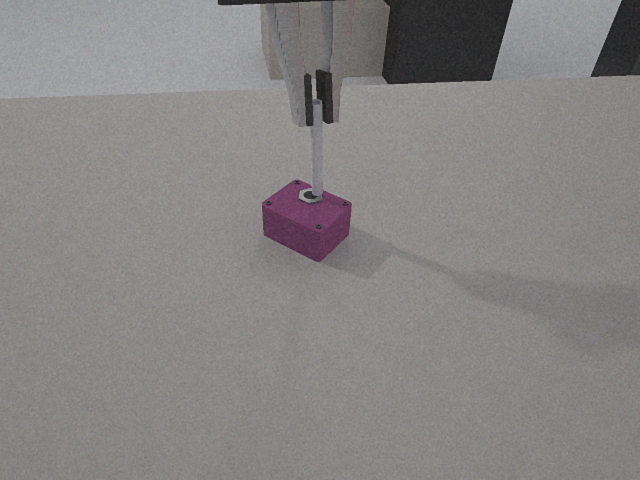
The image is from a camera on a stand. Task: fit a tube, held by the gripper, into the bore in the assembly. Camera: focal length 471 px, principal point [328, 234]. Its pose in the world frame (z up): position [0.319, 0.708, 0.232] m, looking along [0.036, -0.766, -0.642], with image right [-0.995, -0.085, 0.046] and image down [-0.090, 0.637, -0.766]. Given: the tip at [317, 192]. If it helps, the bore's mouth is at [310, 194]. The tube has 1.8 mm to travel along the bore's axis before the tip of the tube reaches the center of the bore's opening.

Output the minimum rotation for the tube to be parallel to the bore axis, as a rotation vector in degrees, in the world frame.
[7, -2, 0]
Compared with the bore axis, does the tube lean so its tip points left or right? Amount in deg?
Right, 2°
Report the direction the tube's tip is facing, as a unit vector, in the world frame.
[-0.03, -0.13, -0.99]
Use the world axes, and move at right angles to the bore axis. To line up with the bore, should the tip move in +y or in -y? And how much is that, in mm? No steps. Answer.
+y, 3 mm
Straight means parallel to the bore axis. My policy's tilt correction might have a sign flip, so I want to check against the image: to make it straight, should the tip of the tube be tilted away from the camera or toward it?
The tip should be tilted toward the camera.
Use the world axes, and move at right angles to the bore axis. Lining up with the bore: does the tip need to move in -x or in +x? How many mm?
+x, 5 mm
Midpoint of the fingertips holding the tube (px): [315, 121]
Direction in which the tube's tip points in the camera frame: [-0.01, 0.68, 0.73]
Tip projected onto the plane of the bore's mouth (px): [317, 193]
